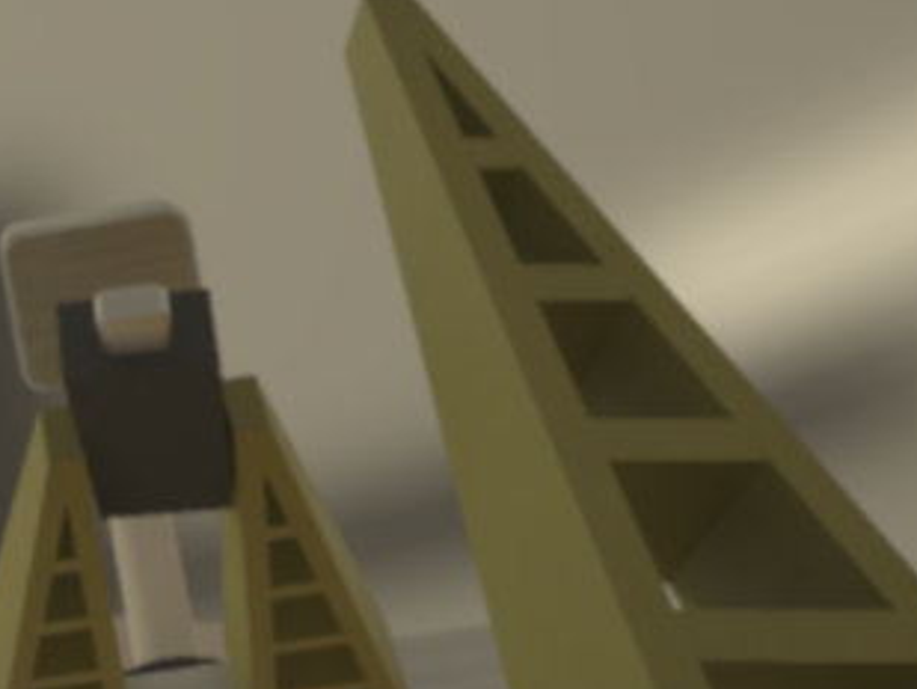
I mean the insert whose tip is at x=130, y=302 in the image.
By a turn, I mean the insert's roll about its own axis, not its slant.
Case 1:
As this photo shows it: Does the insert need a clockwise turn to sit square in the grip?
no
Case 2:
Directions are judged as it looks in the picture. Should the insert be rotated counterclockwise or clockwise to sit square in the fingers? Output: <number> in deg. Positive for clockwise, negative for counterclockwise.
-6
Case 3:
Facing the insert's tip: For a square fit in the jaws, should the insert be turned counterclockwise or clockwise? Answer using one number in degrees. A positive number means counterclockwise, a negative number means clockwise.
+6
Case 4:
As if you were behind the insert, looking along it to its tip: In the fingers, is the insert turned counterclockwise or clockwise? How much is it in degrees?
counterclockwise, 6 deg
